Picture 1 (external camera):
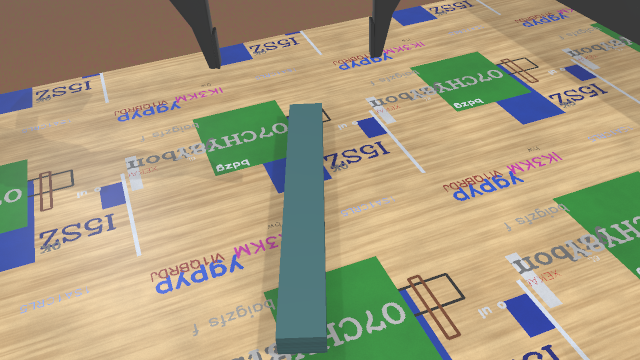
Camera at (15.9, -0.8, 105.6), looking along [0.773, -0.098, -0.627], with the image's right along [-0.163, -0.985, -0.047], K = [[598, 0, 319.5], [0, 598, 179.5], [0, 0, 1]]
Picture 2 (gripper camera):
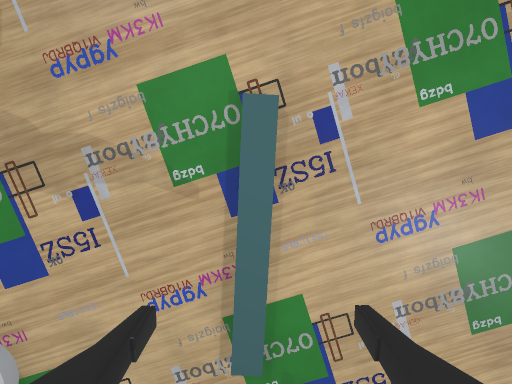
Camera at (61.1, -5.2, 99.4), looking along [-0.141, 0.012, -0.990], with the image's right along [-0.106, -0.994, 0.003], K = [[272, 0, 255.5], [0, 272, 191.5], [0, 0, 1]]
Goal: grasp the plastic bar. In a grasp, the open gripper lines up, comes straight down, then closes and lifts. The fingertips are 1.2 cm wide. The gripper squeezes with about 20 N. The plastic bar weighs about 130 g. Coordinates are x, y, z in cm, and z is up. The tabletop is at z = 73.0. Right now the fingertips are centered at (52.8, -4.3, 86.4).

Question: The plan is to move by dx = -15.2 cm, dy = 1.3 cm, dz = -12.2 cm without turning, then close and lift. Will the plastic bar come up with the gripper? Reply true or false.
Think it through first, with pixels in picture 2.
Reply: Open fingertips: (209, 381) and (307, 381)
Their height above the table: 1.2 cm
Way in: clear.
Between the pads: nothing. They close 0.4 cm to the side of it.
Answer: false
